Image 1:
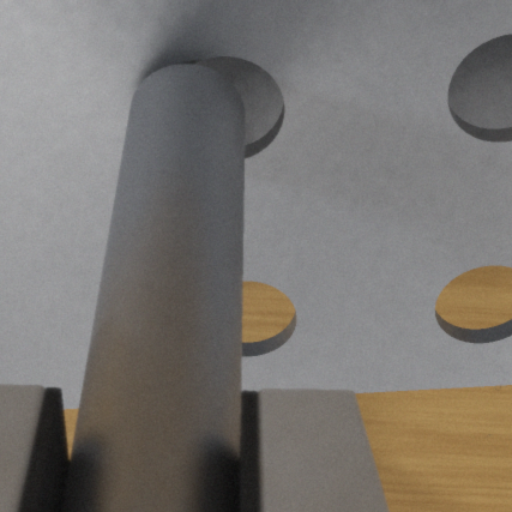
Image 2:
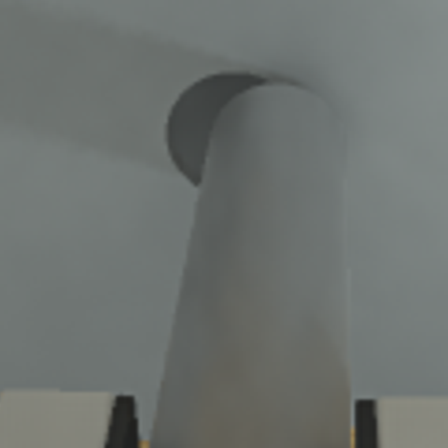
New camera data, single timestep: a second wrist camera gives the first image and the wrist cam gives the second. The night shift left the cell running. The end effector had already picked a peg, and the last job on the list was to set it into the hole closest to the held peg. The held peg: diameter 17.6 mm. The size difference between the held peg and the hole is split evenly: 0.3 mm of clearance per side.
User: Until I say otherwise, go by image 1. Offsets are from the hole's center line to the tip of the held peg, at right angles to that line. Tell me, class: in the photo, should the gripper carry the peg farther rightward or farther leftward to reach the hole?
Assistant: It should carry it farther rightward.

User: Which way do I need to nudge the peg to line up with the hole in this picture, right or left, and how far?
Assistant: Right, 5.7 mm
